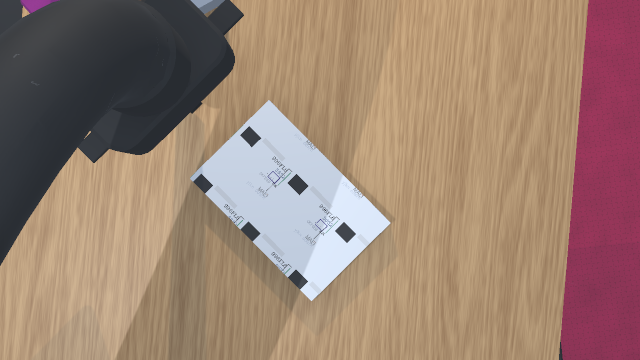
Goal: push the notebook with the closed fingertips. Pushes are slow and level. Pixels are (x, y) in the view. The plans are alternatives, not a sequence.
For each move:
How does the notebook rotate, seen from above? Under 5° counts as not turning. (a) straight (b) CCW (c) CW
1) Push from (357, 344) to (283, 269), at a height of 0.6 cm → c
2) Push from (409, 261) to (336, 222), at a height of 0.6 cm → a
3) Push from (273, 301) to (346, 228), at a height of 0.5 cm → b
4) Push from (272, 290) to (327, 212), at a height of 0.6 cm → b
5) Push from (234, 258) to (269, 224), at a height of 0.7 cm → a
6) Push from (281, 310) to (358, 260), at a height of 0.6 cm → b
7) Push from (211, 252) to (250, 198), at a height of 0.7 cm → c
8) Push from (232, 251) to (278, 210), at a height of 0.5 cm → a
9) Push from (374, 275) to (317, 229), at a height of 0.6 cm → a
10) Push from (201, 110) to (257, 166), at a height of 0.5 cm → a
